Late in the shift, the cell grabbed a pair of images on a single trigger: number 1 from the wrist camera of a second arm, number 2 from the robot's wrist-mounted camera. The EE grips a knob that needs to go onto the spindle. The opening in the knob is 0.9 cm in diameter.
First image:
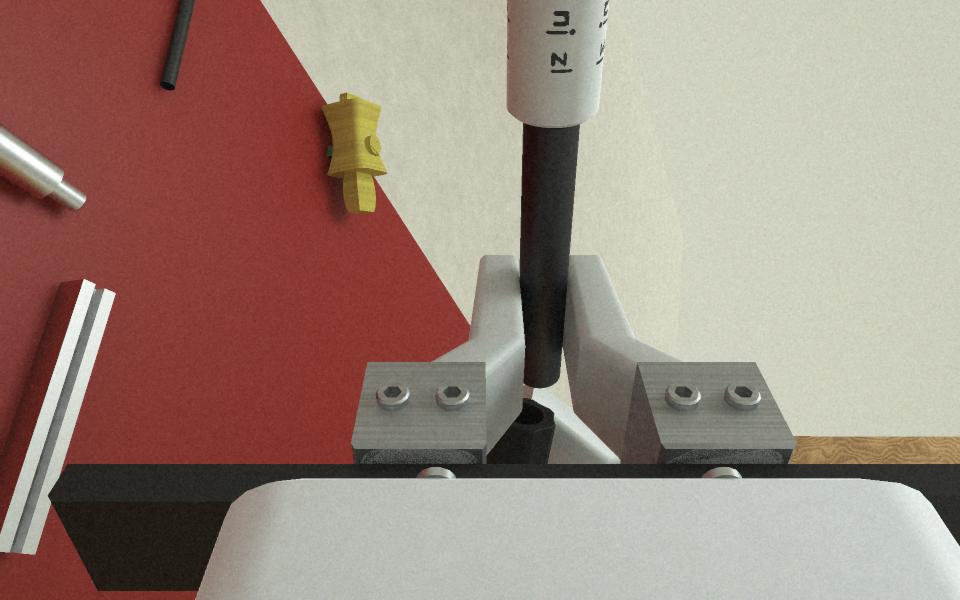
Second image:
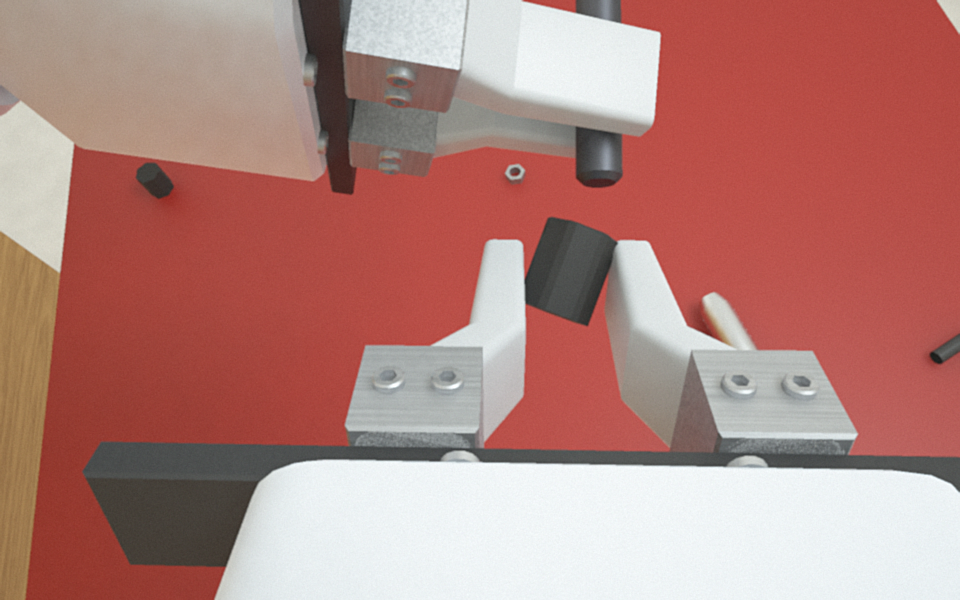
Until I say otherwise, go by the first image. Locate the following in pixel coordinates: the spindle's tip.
(538, 376)
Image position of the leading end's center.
(522, 413)
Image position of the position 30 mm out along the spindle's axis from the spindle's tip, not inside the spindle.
(533, 468)
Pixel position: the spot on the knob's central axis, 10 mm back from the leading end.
(515, 453)
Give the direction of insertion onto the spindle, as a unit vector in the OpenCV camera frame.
[-0.02, -0.77, -0.64]
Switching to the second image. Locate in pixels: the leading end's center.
(582, 230)
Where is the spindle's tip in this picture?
(599, 183)
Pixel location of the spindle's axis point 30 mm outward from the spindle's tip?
(599, 343)
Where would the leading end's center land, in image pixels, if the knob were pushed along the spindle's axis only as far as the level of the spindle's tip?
(582, 187)
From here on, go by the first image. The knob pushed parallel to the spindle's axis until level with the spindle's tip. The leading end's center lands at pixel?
(523, 384)
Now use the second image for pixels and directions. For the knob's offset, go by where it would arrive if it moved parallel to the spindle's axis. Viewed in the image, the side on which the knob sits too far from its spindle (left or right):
Left
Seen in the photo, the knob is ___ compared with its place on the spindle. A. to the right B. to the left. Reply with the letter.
B
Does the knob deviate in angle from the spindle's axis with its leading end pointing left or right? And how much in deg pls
right, 21°
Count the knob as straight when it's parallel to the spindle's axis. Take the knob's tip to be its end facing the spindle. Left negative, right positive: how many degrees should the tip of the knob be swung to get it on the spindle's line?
-21°
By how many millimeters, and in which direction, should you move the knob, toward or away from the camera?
2.2 mm toward the camera
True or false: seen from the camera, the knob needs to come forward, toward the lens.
True
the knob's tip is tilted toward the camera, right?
yes
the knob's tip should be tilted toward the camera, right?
no
